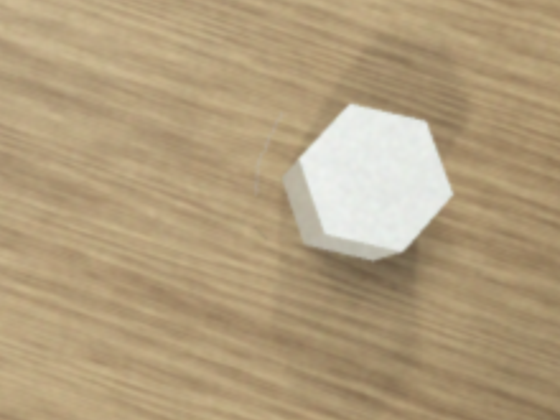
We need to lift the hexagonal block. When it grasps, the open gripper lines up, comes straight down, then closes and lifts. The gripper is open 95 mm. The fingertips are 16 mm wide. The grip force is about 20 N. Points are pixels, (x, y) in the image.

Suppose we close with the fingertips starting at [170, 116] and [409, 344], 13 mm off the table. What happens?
A finger catches its edge, and pushes it aside.
